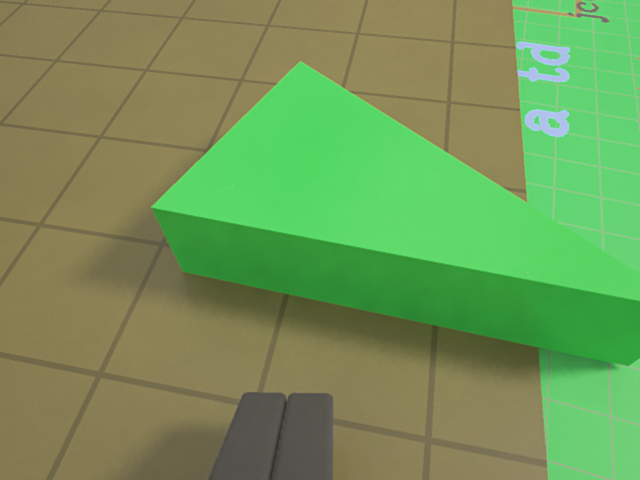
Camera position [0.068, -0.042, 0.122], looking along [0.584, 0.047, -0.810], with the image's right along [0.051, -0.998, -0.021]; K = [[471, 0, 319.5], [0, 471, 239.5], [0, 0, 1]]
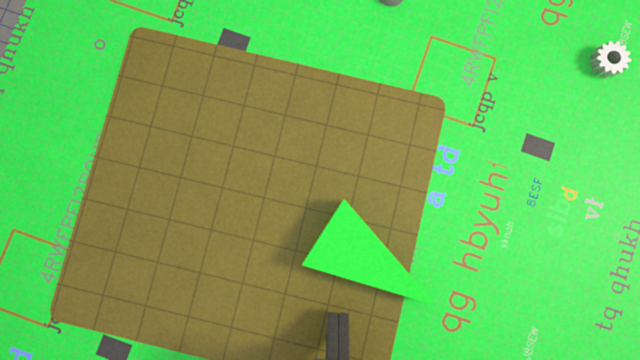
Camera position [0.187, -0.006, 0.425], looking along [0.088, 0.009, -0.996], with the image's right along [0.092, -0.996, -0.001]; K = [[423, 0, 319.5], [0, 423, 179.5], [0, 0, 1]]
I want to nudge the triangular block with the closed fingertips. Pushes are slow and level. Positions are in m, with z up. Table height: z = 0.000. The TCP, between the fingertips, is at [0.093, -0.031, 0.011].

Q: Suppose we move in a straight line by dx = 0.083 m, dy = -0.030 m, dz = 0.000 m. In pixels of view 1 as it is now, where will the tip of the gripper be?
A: [404, 172]

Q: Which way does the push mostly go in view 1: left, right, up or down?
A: up

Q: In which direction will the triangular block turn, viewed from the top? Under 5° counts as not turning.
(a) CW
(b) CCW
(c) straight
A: b

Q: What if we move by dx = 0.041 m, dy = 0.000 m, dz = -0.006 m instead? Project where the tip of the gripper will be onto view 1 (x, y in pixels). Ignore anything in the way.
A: [302, 291]

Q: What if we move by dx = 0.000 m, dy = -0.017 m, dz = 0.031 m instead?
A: [373, 399]
